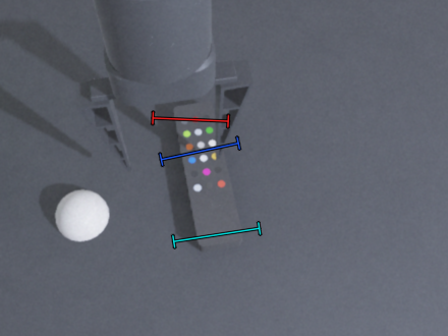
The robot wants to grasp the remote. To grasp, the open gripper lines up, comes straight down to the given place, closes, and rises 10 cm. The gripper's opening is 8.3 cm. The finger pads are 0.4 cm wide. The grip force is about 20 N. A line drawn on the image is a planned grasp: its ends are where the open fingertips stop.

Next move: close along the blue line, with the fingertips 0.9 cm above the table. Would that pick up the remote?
Yes
